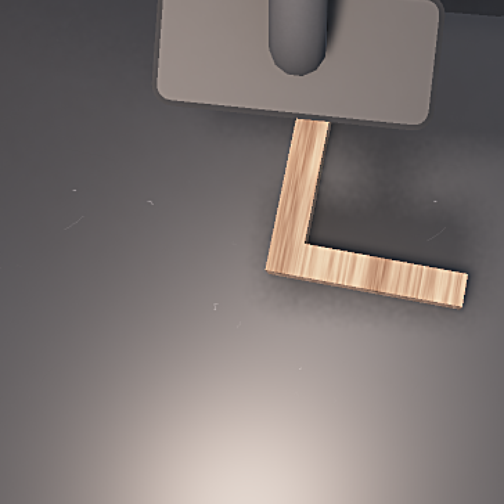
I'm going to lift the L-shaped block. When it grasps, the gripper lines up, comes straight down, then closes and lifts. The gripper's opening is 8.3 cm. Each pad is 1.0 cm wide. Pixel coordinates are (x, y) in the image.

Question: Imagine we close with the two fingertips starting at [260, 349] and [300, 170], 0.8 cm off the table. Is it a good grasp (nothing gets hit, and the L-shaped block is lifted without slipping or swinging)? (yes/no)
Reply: no
